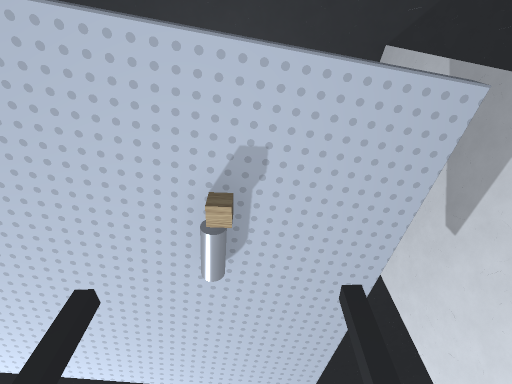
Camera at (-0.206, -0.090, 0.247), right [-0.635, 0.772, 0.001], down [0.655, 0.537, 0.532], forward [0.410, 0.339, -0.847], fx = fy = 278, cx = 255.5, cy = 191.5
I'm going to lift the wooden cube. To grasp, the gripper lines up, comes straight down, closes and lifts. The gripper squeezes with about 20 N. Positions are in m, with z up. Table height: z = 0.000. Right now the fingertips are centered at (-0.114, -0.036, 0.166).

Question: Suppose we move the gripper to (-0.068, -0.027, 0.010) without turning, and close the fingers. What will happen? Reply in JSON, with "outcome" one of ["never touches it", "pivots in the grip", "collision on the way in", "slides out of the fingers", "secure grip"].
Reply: {"outcome": "never touches it"}

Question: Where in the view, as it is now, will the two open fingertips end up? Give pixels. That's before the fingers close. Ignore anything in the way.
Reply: (162, 191) and (270, 188)

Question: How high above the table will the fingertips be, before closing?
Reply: 0.010 m

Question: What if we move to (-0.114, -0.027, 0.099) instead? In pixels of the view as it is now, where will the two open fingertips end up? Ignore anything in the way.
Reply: (158, 216) and (322, 212)

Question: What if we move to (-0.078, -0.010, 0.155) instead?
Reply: (125, 330) and (316, 327)

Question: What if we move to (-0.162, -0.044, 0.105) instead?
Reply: (171, 154) and (367, 150)
